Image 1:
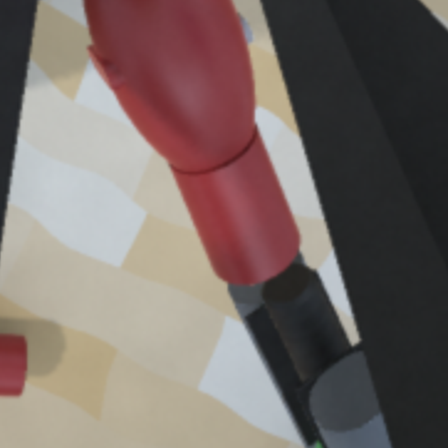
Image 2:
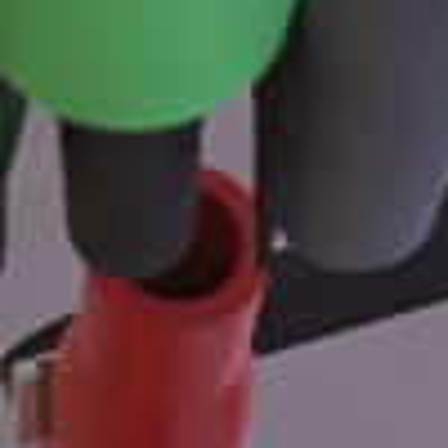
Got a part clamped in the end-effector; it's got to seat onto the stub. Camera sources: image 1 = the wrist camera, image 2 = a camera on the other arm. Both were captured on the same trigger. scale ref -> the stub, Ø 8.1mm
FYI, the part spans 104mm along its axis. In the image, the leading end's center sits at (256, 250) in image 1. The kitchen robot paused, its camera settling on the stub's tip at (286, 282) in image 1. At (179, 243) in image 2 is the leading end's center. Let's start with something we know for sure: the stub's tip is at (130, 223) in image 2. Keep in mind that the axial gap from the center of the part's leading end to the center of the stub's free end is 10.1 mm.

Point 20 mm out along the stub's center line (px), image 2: (130, 323)

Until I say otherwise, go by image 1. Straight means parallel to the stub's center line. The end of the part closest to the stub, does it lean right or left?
It leans left.

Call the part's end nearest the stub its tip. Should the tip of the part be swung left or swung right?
It should be swung right.
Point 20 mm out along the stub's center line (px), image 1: (233, 170)
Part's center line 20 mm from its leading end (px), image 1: (204, 124)

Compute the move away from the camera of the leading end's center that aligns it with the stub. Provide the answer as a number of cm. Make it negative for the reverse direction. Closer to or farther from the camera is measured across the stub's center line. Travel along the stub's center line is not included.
0.36

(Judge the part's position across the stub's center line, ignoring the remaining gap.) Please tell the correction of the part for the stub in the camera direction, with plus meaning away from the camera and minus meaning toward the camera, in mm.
+3.6 mm
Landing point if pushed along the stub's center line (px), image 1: (283, 307)

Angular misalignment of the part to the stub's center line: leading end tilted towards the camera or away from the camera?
Towards

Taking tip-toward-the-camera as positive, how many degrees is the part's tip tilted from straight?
3 degrees
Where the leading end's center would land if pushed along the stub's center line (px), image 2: (182, 186)
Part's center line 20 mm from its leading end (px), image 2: (160, 348)

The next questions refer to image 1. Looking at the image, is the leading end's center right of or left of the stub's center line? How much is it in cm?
0.19 cm left

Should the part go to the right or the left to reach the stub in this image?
The right
